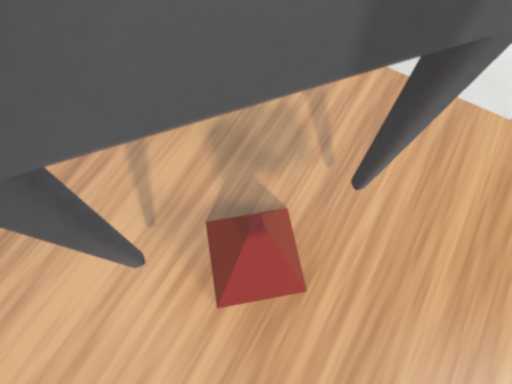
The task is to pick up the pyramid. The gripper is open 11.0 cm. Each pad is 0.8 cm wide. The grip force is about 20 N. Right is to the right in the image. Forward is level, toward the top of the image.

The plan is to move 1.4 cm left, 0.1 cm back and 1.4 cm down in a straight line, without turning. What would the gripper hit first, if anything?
Nothing
